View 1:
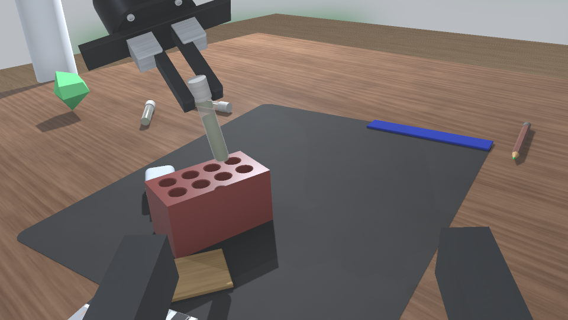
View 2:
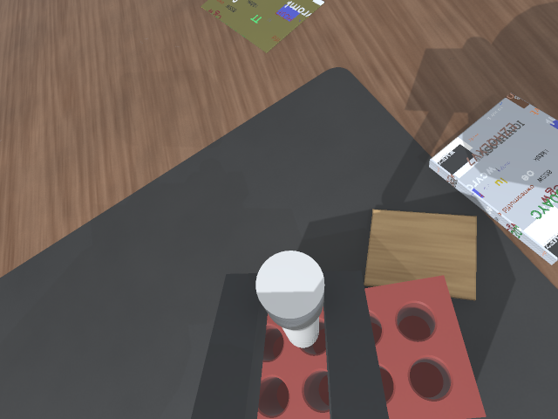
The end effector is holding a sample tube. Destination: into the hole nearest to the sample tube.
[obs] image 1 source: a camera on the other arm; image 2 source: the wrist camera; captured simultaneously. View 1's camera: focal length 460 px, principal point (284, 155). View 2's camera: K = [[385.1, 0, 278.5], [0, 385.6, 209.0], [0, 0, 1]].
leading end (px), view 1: (222, 159)
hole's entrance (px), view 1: (223, 176)
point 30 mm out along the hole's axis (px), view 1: (218, 137)
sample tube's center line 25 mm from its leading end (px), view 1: (212, 128)
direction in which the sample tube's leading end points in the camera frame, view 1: [0.20, 0.84, 0.51]
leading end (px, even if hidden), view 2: (302, 331)
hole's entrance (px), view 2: (314, 335)
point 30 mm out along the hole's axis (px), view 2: (292, 323)
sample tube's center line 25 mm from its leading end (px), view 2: (299, 317)
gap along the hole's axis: 13.2 mm
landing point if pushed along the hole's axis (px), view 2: (311, 336)
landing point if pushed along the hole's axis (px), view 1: (224, 175)

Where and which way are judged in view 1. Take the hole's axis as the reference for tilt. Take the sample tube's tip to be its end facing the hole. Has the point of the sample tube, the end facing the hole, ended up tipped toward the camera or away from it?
Away from it

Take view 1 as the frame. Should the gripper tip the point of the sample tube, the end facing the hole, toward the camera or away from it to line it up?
Toward the camera

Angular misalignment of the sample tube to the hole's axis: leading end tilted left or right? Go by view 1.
right

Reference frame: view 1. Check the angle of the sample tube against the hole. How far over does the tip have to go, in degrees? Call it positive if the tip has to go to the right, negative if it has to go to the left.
-10.2°

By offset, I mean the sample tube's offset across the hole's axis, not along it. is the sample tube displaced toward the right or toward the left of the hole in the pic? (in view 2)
toward the left

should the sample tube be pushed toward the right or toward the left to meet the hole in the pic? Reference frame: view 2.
toward the right

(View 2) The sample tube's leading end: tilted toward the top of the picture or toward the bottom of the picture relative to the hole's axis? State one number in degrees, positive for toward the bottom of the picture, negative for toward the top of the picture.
0.3
